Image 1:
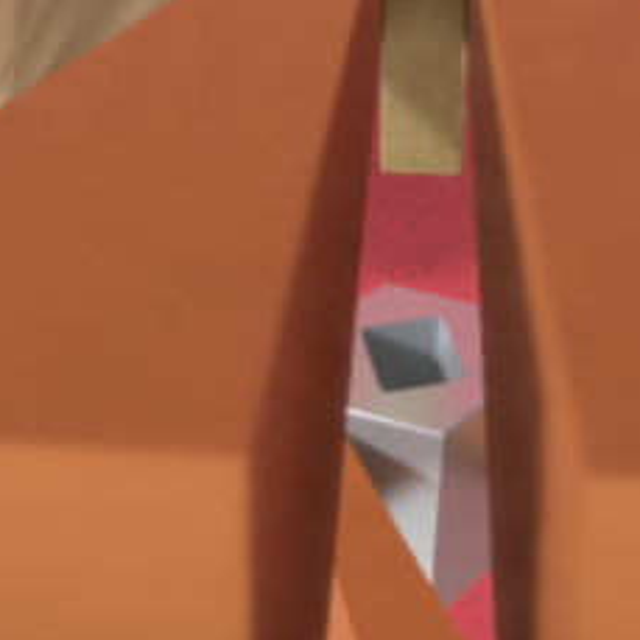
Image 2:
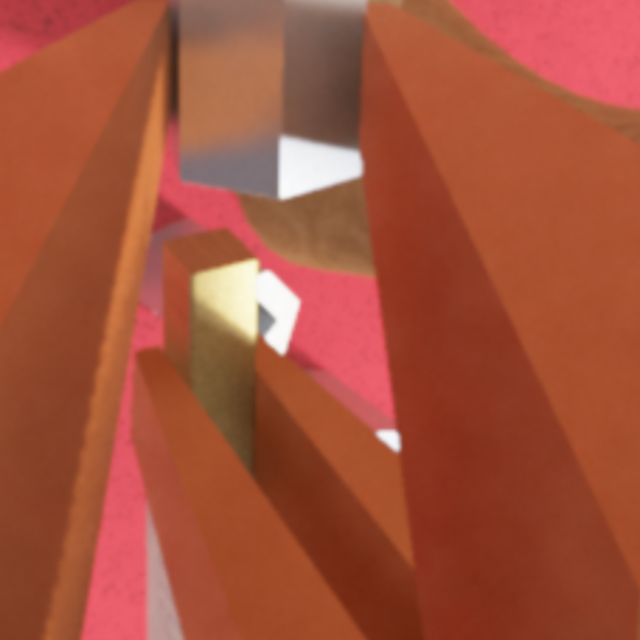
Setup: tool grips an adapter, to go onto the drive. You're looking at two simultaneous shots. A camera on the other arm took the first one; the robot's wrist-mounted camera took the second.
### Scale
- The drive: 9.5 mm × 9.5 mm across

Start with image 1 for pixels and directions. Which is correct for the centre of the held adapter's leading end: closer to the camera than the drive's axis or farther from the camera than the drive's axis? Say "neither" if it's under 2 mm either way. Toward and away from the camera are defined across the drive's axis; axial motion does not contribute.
Closer
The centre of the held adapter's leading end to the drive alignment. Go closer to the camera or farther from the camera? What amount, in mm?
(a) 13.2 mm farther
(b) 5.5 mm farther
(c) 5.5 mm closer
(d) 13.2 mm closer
a
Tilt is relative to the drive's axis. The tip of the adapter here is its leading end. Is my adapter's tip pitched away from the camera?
No.
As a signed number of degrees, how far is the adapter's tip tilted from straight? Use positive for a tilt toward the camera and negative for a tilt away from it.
+4°
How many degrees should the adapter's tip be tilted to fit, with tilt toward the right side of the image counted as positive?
-2°
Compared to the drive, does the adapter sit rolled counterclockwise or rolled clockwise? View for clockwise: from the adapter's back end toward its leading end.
Clockwise
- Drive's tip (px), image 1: (421, 150)
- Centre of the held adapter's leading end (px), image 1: (412, 353)
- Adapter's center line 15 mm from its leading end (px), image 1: (405, 448)
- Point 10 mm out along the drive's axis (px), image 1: (420, 222)
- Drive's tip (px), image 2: (209, 250)
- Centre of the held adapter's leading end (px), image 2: (262, 161)
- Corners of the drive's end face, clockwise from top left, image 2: (160, 240), (227, 226), (259, 259), (190, 275)
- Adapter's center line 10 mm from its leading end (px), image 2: (264, 77)
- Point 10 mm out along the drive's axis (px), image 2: (210, 179)
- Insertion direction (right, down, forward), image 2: [0.00, 0.95, 0.31]
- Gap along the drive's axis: 18.2 mm
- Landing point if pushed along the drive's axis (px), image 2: (259, 300)
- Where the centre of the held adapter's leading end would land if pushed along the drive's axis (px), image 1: (415, 217)
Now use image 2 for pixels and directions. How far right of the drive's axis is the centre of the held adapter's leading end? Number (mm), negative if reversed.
6.2
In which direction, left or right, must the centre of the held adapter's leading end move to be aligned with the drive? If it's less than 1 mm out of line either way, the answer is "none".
Left
